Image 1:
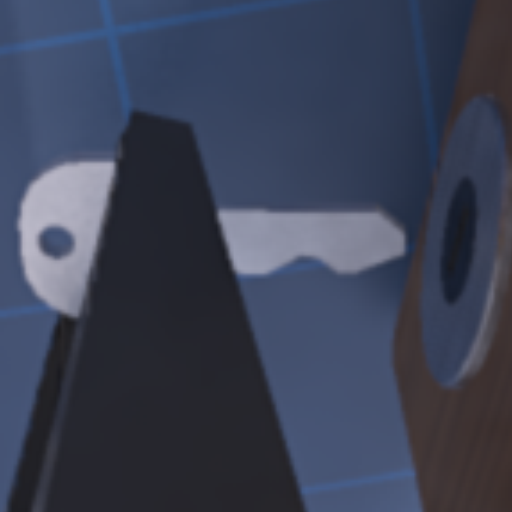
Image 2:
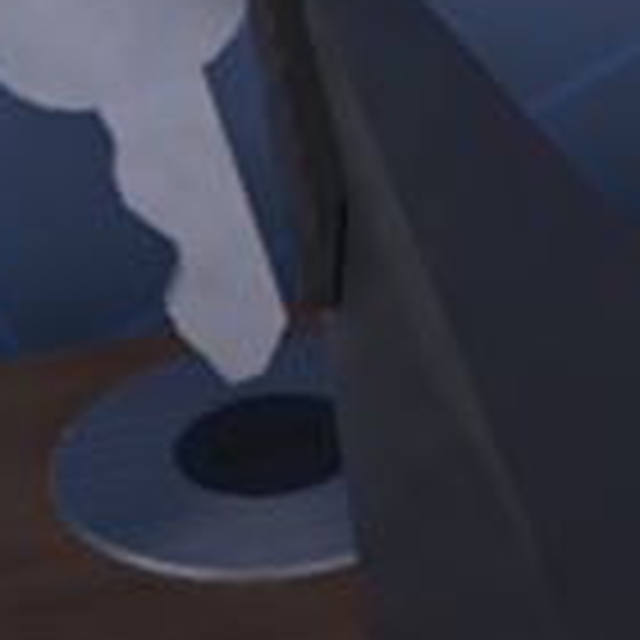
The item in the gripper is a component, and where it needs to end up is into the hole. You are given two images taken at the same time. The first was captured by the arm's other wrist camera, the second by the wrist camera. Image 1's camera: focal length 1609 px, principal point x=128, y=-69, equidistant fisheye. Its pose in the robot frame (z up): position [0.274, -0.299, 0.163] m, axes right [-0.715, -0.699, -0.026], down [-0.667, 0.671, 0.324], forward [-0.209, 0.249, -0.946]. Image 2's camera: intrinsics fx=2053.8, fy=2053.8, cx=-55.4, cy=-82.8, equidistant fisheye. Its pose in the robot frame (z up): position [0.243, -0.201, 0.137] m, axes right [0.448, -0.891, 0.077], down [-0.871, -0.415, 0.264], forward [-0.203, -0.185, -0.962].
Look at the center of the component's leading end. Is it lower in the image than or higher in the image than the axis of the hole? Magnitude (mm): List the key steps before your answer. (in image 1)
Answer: Tip at x=404, y=240, hole at x=458, y=240
Gap along the axis ≈ 5.5 mm
Pushed straight in, it lands at x=455, y=246
Its miss has a component of 5.9 px down in the image
Scale that way ≈ 9.6 px/mm
Offset = 5.9 / 9.6 = 0.6 mm
Final answer: Lower, 0.6 mm

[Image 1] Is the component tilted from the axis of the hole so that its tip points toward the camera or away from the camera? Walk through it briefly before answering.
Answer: If it were straight, the component would be seen about 77° from end-on
It's seen about 87° from end-on
Its rear end leans 87 - 77 = 10° away from the camera, so its tip points toward the camera
Final answer: Toward

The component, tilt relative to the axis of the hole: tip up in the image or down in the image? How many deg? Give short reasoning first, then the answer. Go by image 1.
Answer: Tip at x=404, y=240
30 mm back along its center line: x=118, y=237
If it were straight, that would be at x=119, y=202
The difference has a component of 35.4 px down in the image
At about 9.64 px/mm, that's 35.4 / 9.64 = 3.7 mm
Its rear end leans asin(3.7 / 30) = 7° that way, so its tip points up in the image
Final answer: Up, 7°

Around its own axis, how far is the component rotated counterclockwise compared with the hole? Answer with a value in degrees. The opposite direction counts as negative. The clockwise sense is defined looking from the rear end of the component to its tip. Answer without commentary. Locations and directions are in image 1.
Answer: 2

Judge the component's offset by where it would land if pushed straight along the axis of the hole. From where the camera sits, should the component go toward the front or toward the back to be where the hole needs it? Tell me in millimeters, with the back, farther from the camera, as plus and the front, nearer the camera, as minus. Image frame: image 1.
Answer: -1.1 mm

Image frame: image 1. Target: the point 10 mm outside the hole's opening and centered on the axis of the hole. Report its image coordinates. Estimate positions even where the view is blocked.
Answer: x=365, y=229

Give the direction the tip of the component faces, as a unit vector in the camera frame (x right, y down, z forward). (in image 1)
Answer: [0.99, 0.00, -0.12]

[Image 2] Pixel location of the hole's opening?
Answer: x=270, y=443

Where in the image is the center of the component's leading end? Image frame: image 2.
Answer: x=244, y=372

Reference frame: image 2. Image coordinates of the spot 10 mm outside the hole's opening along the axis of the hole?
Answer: x=256, y=316

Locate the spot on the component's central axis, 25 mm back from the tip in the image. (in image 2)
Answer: x=126, y=36

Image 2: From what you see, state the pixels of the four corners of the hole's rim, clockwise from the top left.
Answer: x=208, y=446, x=323, y=422, x=332, y=440, x=216, y=465

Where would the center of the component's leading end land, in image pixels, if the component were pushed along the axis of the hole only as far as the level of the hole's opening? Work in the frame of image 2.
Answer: x=252, y=441
